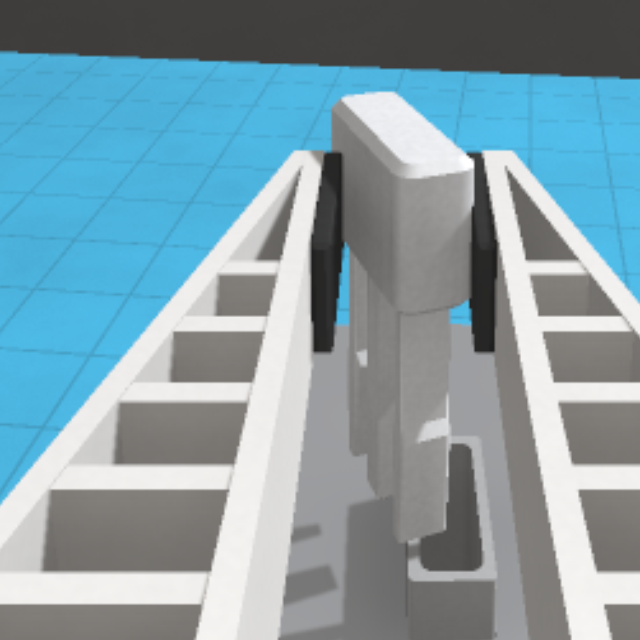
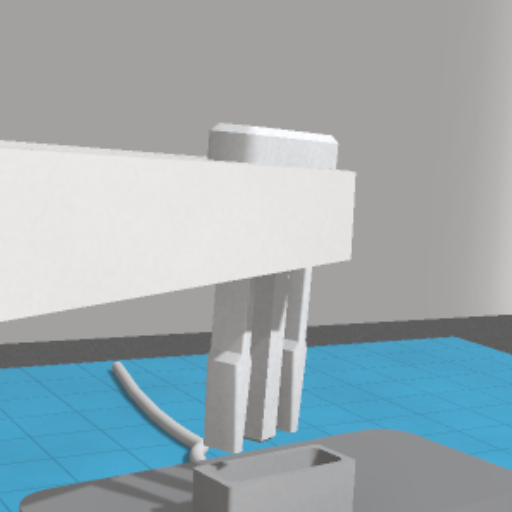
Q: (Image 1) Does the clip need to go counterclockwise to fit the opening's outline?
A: No

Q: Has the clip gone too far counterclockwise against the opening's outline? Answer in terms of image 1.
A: Yes

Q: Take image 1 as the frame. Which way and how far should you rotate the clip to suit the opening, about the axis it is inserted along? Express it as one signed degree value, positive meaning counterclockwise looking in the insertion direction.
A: -21°

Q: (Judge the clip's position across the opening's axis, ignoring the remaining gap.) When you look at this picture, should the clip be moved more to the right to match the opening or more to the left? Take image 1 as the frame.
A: right

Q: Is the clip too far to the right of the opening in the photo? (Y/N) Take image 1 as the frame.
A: N

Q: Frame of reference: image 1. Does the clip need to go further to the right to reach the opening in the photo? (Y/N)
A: Y

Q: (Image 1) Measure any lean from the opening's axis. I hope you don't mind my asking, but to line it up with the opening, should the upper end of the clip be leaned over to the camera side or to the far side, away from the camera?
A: Camera side

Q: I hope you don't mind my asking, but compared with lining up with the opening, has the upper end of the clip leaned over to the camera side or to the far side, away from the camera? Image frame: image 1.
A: Far side

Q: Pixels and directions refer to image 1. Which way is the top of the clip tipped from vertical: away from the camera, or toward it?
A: away

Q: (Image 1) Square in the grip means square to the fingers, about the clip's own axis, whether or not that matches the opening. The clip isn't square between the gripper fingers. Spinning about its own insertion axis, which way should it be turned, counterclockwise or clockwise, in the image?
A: clockwise

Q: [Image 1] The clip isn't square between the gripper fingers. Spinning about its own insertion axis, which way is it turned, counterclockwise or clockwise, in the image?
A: counterclockwise
